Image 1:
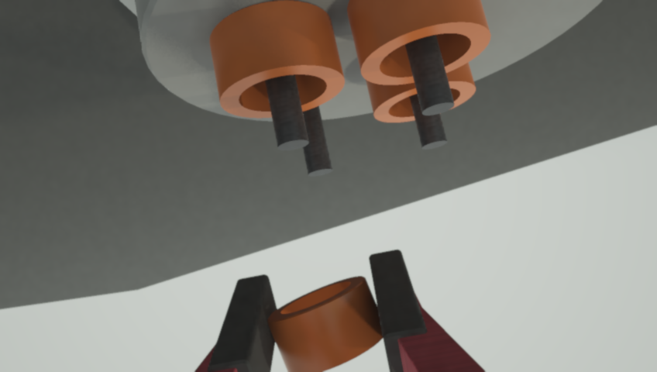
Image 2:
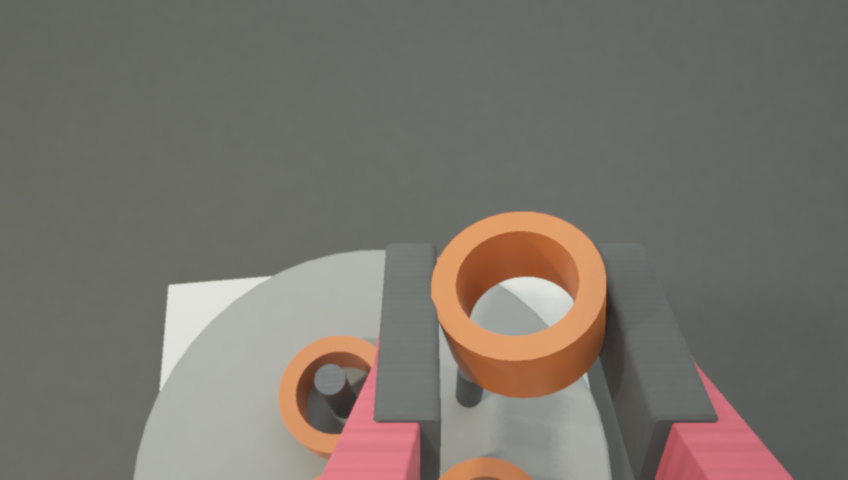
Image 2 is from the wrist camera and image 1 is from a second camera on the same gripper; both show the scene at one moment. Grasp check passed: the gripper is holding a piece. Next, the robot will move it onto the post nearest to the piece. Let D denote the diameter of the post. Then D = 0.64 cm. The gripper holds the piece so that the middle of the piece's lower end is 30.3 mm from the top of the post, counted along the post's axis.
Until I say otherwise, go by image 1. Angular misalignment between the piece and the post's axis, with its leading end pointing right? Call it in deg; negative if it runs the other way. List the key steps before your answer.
Leading end at (315, 297)
10 mm back along its center line: (331, 335)
If it were straight, that would be at (324, 339)
The difference has a component of 8.0 px right
At about 4.16 px/mm, that's 8.0 / 4.16 = 1.9 mm
Its rear end leans asin(1.9 / 10) = 11° that way, so its leading end points left
Answer: -11

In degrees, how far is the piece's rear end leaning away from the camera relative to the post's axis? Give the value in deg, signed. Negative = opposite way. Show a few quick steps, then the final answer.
If it were straight, the piece would be seen about 90° from end-on
It's seen about 99° from end-on
Its rear end leans 99 - 90 = 9° farther from the camera, so its leading end points closer to the camera
Answer: 9

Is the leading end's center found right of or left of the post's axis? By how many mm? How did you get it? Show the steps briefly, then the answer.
Leading end at (315, 297), post at (320, 172)
Gap along the axis ≈ 30.3 mm
Pushed straight on, it lands at (292, 177)
Its miss has a component of 28.4 px left
Scale that way ≈ 3.93 px/mm
Offset = 28.4 / 3.93 = 7.2 mm
Answer: Left, 7.2 mm

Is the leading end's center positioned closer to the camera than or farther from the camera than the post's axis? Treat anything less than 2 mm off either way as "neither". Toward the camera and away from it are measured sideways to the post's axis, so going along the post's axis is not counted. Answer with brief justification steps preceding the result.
Image 1: leading end at (315, 297), post at (320, 172)
Image 2: leading end at (524, 324), post at (472, 366)
Let g be the gap along the axis, d the offset away from image 1's camera, and s the offset to the right in image 1
s ≈ -7.2 mm
In image 1 it looks 29.4 mm out along the axis: 0.97 g + 0.22 d + 0.01 s = 29.4
In image 2 it looks 8.1 mm out along the axis: 0.27 g + 0.96 d - 0.09 s = 8.1
Solving: g = 30.6 mm, d = -0.8 mm
Answer: neither
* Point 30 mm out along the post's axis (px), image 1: (344, 289)
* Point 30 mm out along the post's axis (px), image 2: (480, 318)
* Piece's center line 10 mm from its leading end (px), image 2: (518, 293)
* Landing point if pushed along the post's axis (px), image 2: (508, 372)
